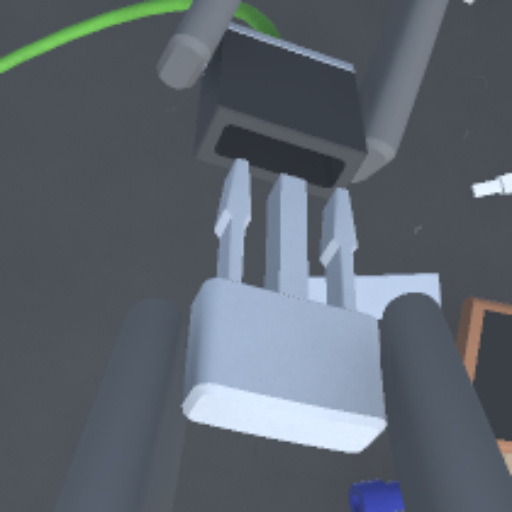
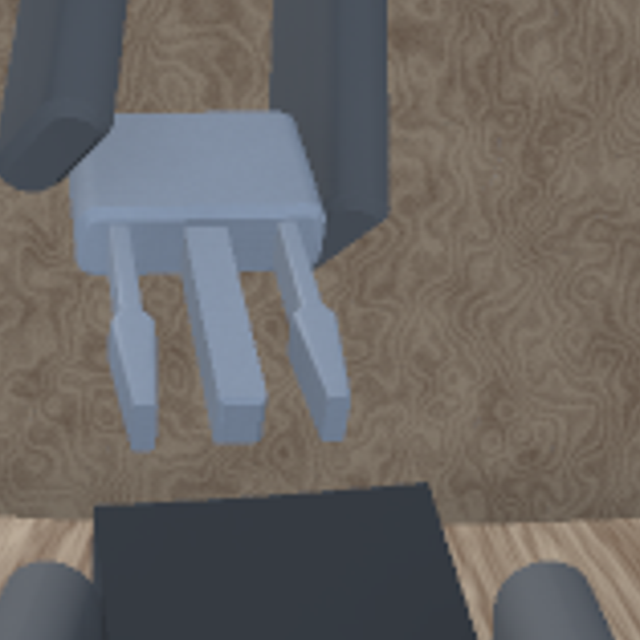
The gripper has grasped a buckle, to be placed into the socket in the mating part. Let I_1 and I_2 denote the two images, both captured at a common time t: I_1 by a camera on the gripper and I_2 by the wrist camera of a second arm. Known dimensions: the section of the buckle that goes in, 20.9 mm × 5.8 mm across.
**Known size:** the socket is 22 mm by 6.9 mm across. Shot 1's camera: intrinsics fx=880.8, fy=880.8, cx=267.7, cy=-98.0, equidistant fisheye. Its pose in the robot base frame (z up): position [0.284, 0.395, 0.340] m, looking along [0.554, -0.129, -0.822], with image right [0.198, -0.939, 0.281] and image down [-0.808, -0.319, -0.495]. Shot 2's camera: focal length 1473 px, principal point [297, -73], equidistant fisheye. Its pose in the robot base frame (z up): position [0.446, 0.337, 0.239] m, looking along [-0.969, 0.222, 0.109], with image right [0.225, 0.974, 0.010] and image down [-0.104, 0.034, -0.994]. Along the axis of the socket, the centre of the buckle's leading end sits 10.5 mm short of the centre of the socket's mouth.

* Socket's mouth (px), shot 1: [280, 157]
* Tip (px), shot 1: [286, 187]
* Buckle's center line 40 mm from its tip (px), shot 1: [284, 399]
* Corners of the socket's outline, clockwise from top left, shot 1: [226, 122], [348, 161], [331, 190], [211, 152]
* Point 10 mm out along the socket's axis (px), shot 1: [281, 195]
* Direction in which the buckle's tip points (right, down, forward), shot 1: [0.02, -0.42, 0.91]
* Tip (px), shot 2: [241, 424]
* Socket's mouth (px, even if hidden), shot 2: [257, 536]
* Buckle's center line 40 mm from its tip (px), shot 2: [184, 161]
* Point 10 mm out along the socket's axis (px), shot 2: [238, 446]
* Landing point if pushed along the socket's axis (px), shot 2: [260, 518]
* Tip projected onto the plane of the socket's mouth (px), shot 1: [285, 147]
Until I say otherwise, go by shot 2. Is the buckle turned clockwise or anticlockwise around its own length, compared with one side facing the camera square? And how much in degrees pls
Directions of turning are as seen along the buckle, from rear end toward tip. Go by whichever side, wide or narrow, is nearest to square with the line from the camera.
Anticlockwise, 13°
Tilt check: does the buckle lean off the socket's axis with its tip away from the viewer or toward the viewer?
Toward
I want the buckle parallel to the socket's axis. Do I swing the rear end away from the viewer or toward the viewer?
Toward
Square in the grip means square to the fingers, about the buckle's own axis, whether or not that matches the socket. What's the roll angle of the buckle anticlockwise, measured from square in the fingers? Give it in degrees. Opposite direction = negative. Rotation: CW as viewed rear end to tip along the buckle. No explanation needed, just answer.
-23
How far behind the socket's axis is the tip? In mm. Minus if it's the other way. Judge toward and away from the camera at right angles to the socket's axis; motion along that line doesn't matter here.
-2.3
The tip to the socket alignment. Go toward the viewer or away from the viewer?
Away
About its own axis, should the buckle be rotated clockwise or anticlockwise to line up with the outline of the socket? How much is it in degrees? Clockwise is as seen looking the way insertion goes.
Clockwise, 1°
